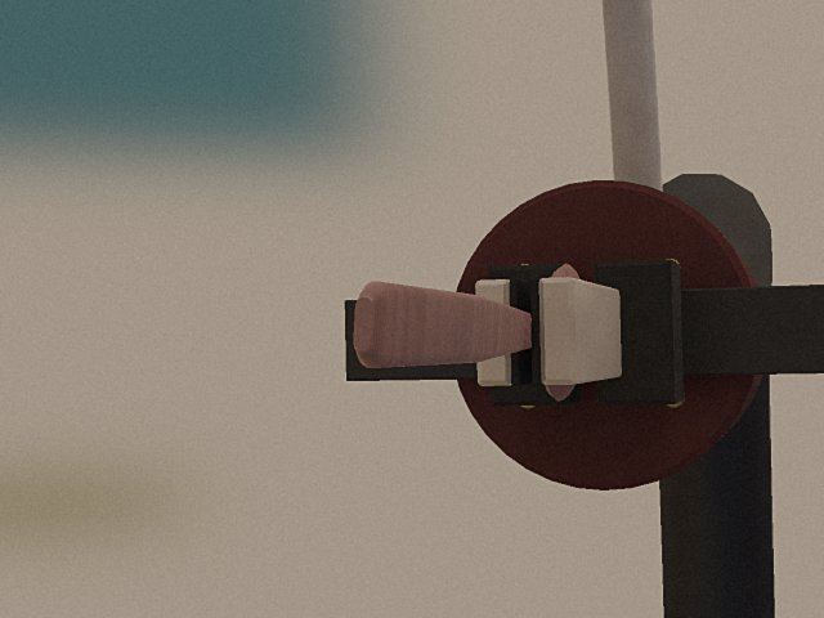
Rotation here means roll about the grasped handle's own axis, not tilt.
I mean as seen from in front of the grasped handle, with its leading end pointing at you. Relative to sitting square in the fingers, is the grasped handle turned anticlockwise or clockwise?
clockwise
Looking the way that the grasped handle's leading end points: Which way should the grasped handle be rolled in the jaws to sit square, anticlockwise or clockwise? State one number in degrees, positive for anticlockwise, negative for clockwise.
-4.7
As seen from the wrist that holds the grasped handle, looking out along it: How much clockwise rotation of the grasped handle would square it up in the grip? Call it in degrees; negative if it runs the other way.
4.7
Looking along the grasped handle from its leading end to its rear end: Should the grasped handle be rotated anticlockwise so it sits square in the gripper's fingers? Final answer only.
yes
